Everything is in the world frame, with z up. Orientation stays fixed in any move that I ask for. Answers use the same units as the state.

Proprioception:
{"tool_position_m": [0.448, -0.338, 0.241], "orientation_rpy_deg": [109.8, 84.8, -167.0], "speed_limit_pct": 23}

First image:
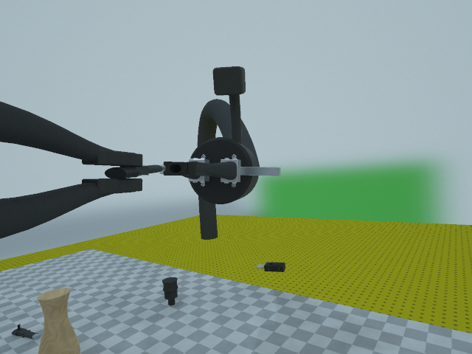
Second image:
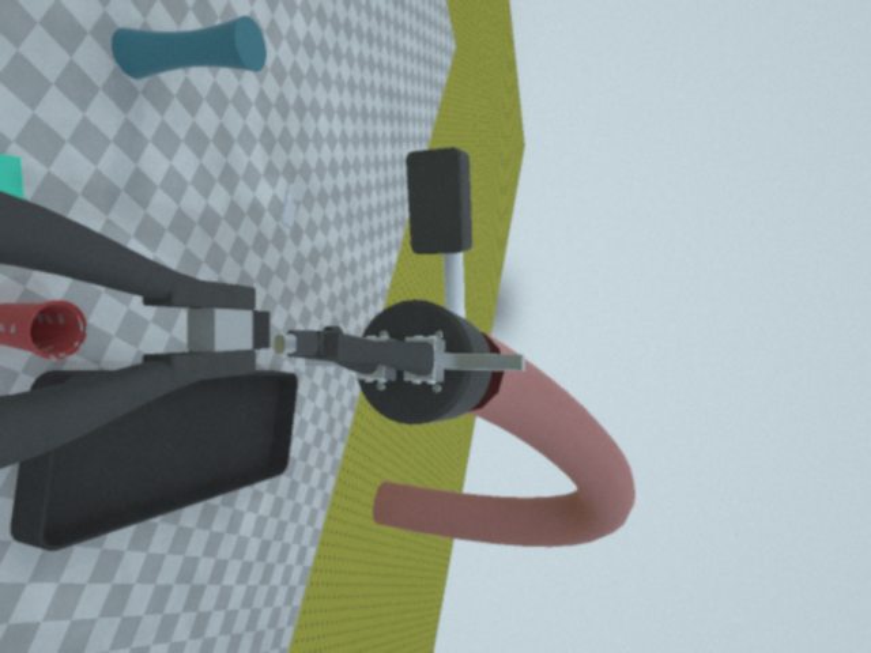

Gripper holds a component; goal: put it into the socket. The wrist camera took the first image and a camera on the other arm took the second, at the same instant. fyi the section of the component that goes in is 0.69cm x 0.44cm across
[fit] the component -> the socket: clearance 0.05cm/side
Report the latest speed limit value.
23%
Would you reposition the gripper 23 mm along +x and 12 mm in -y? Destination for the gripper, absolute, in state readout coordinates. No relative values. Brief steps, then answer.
Now at [0.448, -0.338, 0.241]
Move by [0.023, -0.012, 0.000]
x: 0.448 + 0.023 = 0.471
y: -0.338 - 0.012 = -0.350
z: 0.241 + 0.000 = 0.241
Answer: [0.471, -0.350, 0.241]
